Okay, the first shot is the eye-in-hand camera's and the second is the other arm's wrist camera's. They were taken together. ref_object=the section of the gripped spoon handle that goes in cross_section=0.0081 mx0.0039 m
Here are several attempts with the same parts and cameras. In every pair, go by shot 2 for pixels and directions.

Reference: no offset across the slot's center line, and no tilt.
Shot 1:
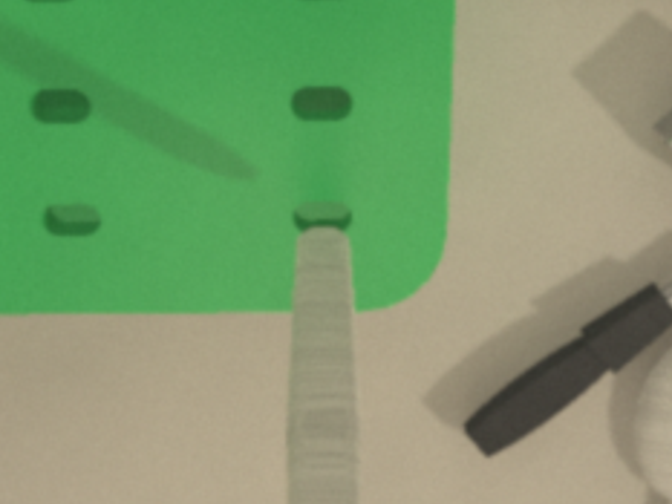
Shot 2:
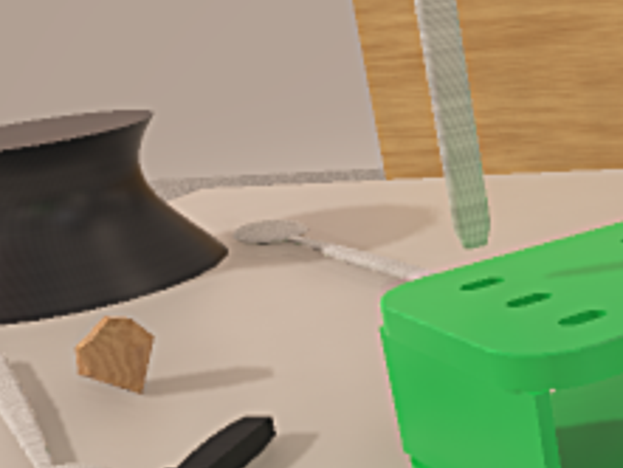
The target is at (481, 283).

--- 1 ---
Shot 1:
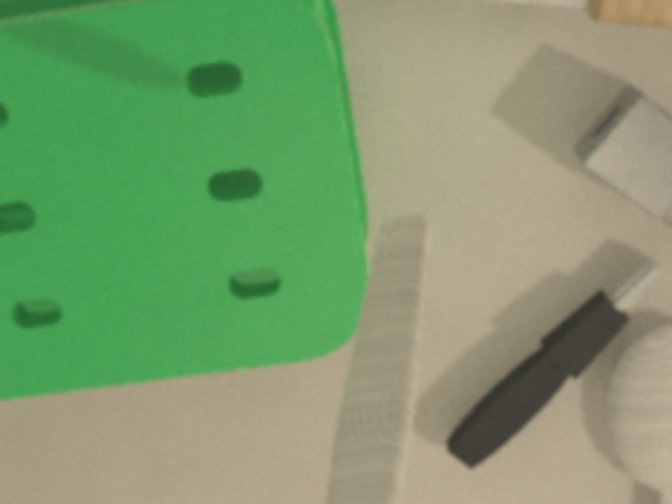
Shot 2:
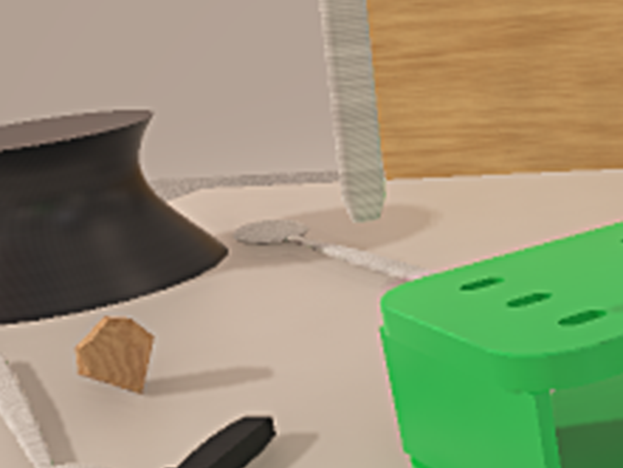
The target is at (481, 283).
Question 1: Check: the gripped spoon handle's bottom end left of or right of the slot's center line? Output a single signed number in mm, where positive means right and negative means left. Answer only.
-19

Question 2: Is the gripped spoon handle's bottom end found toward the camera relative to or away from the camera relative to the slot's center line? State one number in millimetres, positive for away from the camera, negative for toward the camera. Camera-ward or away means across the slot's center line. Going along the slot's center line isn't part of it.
-26

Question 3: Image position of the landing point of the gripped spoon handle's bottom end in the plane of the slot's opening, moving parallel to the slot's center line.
(389, 337)

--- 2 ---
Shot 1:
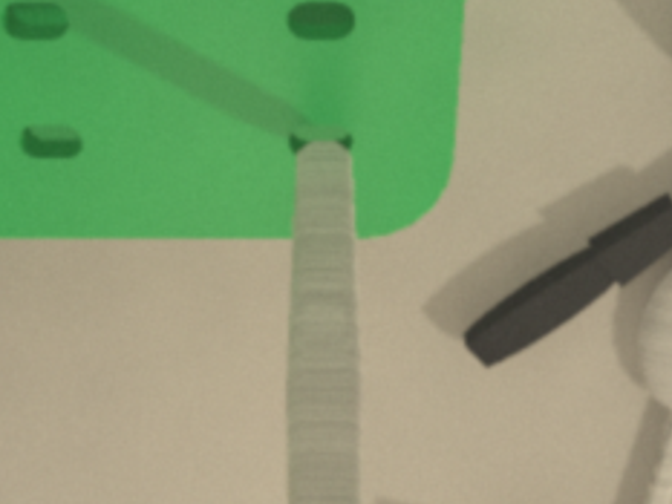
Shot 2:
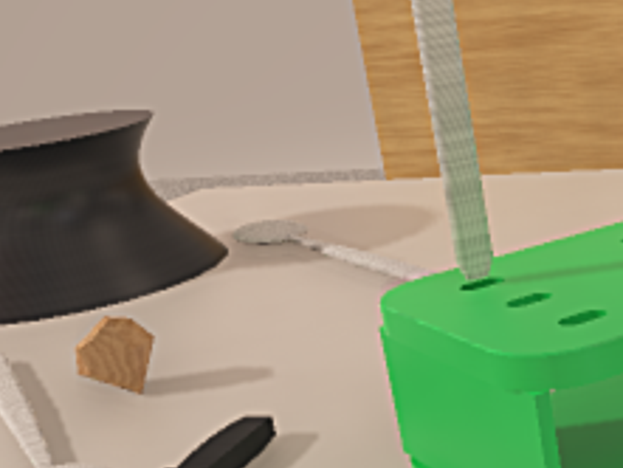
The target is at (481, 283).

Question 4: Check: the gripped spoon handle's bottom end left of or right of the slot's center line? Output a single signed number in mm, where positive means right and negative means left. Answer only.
-1

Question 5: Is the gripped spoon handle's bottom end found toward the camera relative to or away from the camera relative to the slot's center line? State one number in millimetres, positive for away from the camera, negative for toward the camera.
0

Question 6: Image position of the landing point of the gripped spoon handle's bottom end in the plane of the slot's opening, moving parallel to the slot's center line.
(478, 284)
